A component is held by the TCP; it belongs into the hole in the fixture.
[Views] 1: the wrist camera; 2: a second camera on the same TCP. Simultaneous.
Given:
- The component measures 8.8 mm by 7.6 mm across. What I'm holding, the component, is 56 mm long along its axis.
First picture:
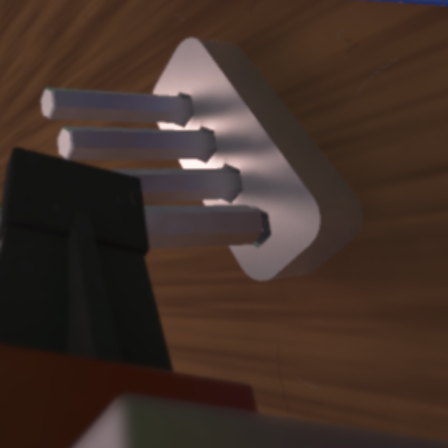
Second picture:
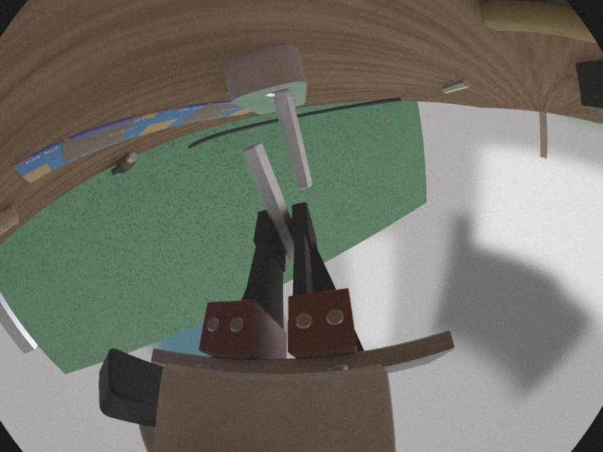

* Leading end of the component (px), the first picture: [251, 224]
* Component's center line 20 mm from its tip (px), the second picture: [269, 191]
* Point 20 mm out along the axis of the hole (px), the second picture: [290, 138]
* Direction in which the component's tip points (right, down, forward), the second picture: [-0.31, -0.81, -0.50]
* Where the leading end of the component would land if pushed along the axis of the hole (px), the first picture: [311, 219]
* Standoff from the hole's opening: 19.1 mm
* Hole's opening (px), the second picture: [279, 92]
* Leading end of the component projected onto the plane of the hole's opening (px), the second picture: [238, 99]
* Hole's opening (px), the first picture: [255, 226]
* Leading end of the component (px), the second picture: [251, 146]
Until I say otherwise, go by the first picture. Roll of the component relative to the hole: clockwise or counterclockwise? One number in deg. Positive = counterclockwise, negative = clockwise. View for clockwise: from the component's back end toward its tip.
3
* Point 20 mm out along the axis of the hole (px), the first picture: [195, 231]
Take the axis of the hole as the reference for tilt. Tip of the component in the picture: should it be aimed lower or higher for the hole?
higher
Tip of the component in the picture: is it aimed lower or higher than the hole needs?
lower
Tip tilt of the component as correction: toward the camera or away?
As correction, the tip should be tilted 8° away from the camera.
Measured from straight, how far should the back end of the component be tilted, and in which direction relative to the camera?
8°, toward the camera
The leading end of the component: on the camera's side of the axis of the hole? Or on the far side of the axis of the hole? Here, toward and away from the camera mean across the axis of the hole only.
Camera's side
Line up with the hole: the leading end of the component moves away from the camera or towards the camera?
Away
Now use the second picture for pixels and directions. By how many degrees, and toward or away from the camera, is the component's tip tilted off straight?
6 degrees, toward the camera.
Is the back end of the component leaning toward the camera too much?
No
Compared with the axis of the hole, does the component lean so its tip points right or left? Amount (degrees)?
6° left
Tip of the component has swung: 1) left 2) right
1
